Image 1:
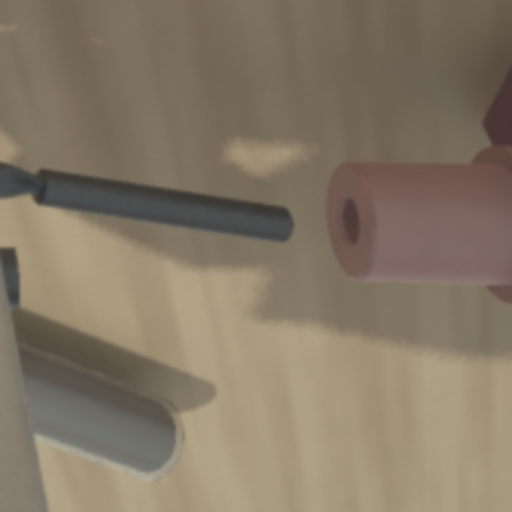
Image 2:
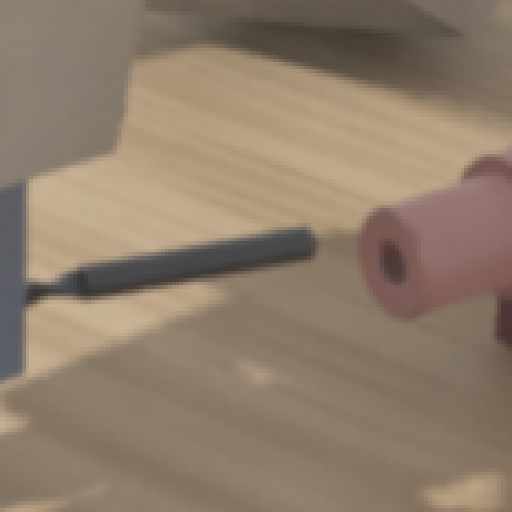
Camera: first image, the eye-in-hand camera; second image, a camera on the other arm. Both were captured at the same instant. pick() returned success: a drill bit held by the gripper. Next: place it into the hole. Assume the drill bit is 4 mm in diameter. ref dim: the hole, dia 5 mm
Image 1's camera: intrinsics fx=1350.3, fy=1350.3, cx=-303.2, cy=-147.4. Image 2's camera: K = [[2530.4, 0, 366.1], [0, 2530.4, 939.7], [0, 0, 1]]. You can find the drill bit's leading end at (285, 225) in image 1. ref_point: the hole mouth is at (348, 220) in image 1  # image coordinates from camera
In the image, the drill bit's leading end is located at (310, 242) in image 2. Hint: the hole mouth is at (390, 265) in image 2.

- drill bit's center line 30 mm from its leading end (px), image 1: (19, 183)
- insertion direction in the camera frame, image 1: [1.00, 0.01, -0.06]
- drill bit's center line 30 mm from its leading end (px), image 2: (61, 287)
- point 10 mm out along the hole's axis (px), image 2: (321, 288)
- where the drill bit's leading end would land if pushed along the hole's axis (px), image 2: (372, 222)
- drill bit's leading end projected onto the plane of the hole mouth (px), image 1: (368, 227)

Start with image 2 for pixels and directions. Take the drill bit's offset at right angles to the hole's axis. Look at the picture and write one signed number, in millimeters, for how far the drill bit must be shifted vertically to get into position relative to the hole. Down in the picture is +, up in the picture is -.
+5 mm

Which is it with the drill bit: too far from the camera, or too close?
Too far from the camera, 1 mm.

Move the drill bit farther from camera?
No

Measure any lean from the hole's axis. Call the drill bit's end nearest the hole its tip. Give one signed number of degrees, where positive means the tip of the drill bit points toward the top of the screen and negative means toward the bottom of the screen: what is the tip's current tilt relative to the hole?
-6.5

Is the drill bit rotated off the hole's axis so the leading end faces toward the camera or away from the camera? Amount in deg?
toward, 10.0°
